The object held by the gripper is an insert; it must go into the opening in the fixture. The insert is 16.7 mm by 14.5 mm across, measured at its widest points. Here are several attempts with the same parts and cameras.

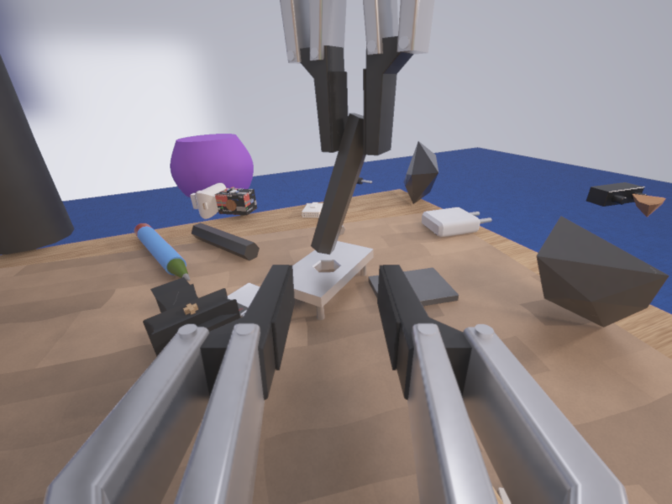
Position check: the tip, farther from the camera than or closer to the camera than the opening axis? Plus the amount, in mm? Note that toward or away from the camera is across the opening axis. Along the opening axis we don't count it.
Farther, 1 mm

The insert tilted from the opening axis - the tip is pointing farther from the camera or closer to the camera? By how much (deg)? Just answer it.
Farther, 4 degrees

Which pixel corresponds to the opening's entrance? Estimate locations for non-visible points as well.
[326, 265]

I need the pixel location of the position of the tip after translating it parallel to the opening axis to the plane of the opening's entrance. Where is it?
[323, 265]

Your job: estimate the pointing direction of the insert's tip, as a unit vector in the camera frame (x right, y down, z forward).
[-0.28, 0.83, 0.48]

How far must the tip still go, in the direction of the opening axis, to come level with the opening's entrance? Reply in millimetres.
14 mm

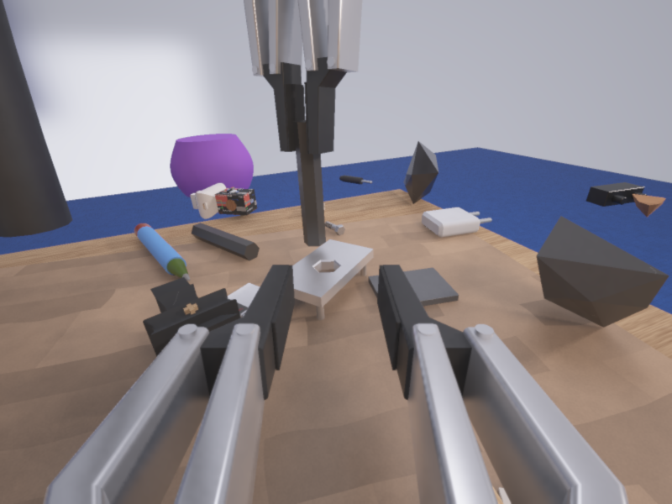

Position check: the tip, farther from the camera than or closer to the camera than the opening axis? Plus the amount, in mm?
Farther, 28 mm

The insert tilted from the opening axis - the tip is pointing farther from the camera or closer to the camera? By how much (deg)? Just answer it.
Closer, 1 degree

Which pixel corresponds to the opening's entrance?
[326, 265]

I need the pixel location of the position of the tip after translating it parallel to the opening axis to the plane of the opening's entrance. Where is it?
[315, 248]

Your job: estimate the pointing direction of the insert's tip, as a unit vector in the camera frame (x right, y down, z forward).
[0.04, 0.89, 0.45]

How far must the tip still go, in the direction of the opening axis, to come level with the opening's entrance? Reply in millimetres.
6 mm

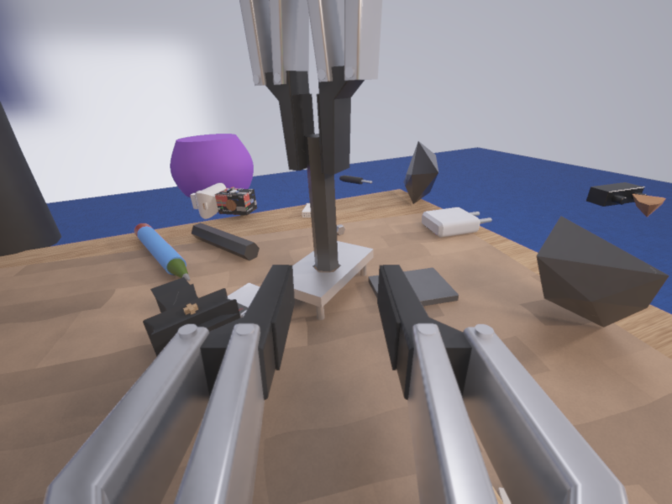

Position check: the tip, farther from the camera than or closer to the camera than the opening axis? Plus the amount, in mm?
0 mm

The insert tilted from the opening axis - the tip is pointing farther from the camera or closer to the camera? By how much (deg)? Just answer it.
0 degrees

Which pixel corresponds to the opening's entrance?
[326, 265]

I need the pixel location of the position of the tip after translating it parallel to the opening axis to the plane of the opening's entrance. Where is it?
[326, 266]

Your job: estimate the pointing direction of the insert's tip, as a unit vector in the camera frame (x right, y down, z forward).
[0.04, 0.89, 0.46]

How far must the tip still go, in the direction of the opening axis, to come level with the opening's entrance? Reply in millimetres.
0 mm
